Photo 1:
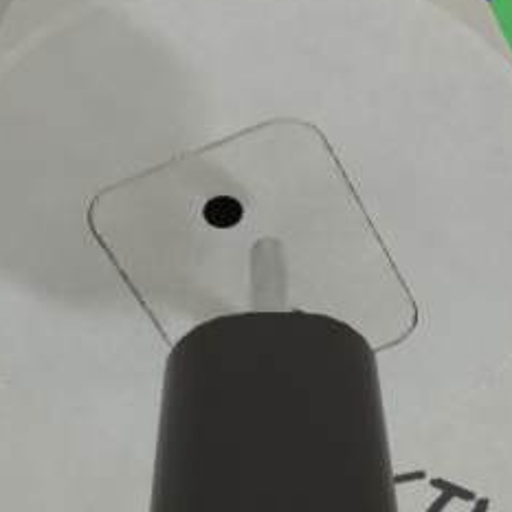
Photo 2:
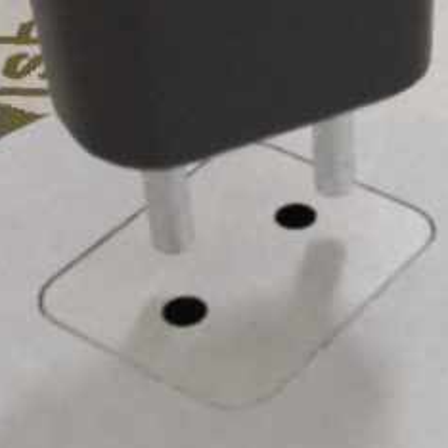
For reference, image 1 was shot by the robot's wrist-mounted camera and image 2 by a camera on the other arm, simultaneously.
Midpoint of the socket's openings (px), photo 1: (257, 269)
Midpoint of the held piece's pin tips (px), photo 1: (268, 314)
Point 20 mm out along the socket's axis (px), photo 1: (260, 420)
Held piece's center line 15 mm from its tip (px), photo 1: (270, 432)
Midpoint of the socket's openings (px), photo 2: (242, 262)
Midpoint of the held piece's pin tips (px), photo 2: (256, 216)
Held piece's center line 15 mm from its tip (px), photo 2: (246, 93)
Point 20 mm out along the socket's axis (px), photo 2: (227, 101)
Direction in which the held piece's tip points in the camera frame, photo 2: [-0.01, 0.65, 0.76]
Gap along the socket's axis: 4.4 mm
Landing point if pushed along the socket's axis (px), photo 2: (258, 248)
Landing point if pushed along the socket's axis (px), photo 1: (267, 286)
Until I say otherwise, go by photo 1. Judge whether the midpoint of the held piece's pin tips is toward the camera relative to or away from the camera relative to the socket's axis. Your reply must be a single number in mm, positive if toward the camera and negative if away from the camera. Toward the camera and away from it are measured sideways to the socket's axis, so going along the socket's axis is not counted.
-2.6
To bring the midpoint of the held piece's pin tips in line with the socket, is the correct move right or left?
Left
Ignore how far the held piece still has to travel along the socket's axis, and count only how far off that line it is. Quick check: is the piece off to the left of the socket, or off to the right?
It's off to the right.
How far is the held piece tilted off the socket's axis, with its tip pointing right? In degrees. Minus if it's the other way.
0
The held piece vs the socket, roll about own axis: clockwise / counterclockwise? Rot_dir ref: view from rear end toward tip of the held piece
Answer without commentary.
Clockwise
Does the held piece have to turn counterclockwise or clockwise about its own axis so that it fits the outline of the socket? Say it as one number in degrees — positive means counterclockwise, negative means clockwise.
25
